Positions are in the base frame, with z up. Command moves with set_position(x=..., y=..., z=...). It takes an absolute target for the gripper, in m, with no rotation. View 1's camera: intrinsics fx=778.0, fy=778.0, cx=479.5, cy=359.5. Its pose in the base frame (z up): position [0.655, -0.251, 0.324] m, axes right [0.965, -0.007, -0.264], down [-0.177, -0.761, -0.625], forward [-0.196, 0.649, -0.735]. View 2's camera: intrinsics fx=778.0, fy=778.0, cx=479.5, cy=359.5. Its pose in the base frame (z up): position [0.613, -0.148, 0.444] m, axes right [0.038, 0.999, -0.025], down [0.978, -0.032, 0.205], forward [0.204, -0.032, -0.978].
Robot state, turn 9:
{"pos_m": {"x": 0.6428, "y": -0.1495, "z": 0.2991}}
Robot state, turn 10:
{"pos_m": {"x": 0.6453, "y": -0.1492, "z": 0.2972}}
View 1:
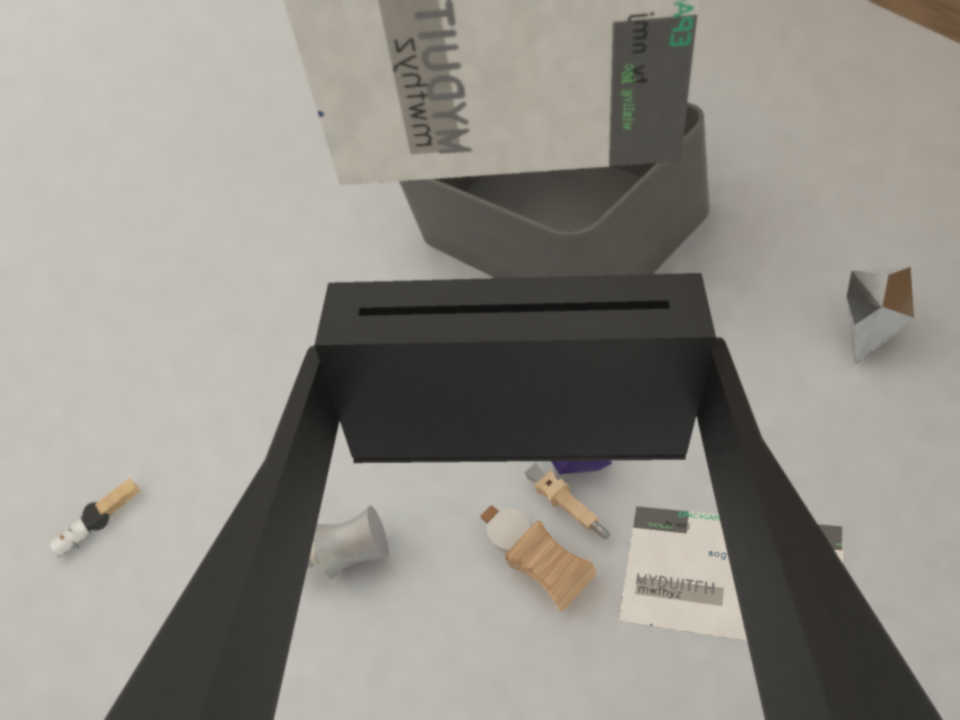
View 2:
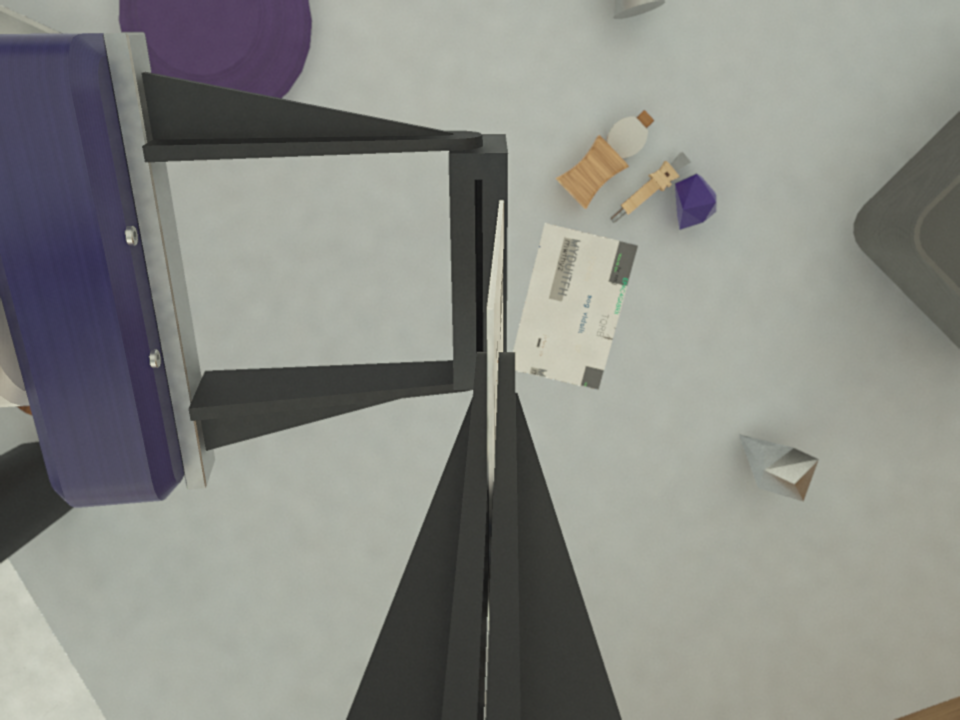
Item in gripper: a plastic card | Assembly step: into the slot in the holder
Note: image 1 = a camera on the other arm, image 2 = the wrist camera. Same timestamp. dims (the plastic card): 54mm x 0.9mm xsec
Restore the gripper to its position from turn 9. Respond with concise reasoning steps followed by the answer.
Now at {"x": 0.6453, "y": -0.1492, "z": 0.2972}
Move by {"x": -0.0025, "y": -0.0003, "z": 0.0019}
x: 0.6453 - 0.0025 = 0.6428
y: -0.1492 - 0.0003 = -0.1495
z: 0.2972 + 0.0019 = 0.2991
=> set_position(x=0.6428, y=-0.1495, z=0.2991)
